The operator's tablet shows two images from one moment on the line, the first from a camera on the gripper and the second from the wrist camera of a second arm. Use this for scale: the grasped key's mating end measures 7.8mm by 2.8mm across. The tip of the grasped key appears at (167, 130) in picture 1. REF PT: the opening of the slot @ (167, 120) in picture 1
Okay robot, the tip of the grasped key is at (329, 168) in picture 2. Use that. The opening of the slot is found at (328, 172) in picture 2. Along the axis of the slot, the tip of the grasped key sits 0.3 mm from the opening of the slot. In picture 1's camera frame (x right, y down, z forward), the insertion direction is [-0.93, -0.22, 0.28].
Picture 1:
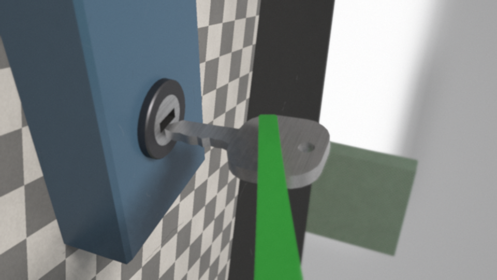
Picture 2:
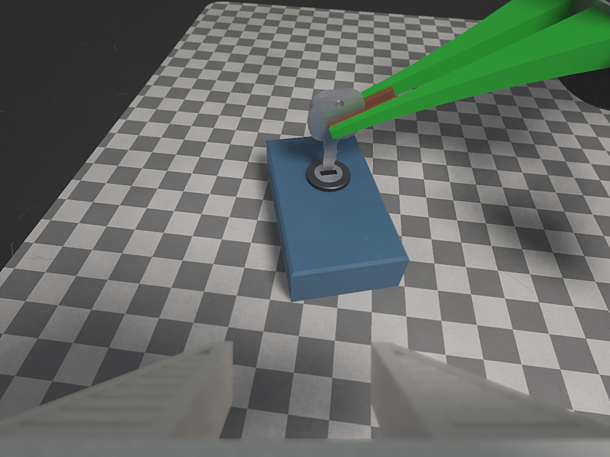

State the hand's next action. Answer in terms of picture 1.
Swing the grasped key's back end 4 degrees down in the image and 3 degrees farther from the camera, pivoting on its tip. Move the grasped key 3 mm up in the image and 1 mm closer to the camera. Then slide it straight in.
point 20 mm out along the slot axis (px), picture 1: (237, 136)
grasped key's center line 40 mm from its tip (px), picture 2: (338, 98)
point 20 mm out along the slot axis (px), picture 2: (331, 139)
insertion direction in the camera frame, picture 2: [-0.02, 0.64, 0.77]
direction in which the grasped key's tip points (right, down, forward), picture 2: [-0.04, 0.57, 0.82]
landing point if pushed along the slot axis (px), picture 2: (329, 168)
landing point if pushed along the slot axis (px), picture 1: (166, 130)
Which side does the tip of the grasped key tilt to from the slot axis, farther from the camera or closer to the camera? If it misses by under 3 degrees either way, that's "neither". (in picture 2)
farther
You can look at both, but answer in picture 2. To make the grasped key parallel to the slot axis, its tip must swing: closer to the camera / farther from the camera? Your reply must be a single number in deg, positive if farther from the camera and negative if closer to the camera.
-5
